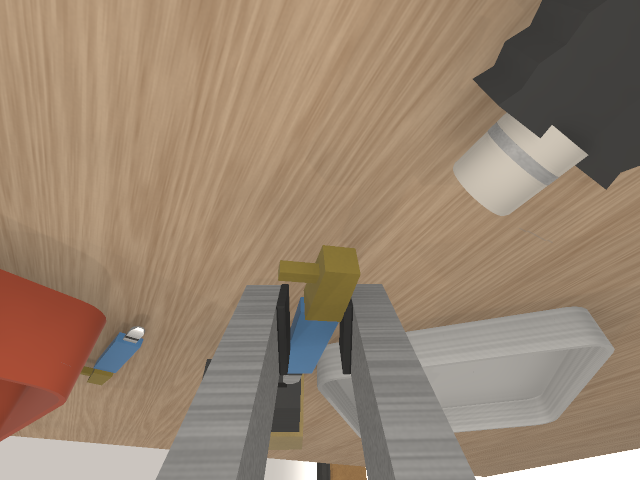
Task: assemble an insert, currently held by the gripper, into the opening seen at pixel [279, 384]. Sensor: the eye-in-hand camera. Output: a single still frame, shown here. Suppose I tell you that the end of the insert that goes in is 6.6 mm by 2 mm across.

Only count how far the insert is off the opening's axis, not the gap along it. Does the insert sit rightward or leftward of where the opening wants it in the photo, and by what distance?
Rightward, 4 mm
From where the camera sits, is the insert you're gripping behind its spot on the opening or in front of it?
In front
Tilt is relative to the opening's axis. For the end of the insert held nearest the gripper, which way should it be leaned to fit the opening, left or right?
left
